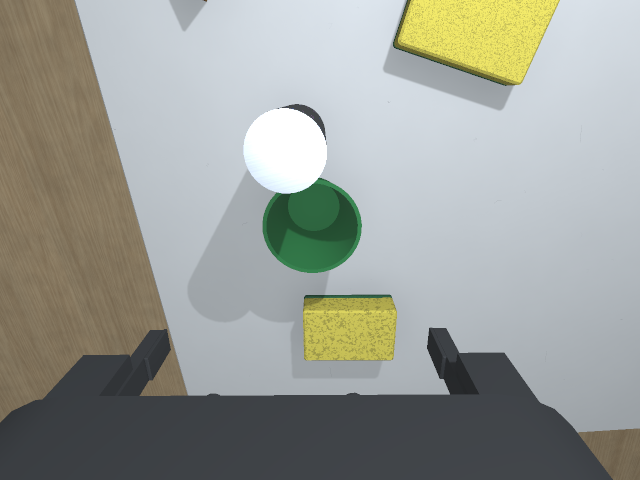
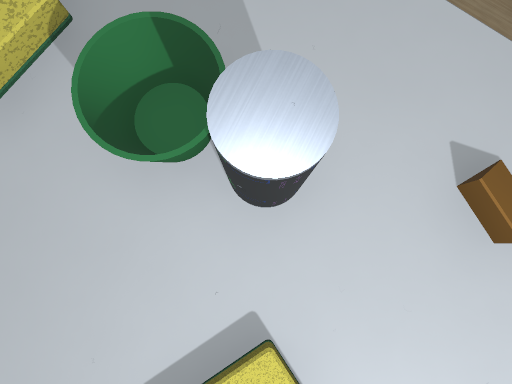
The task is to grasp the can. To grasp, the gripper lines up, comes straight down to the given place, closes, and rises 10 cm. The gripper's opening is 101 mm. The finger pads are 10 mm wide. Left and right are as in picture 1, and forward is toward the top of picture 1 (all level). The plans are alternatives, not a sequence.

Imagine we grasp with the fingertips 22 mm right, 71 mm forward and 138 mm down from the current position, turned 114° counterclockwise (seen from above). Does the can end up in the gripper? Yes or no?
No

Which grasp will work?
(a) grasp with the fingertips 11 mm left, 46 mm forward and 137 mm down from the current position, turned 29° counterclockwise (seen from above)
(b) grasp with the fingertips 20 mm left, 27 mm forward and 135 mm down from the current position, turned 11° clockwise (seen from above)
(a)

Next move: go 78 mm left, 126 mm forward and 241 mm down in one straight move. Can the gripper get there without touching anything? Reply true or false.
false
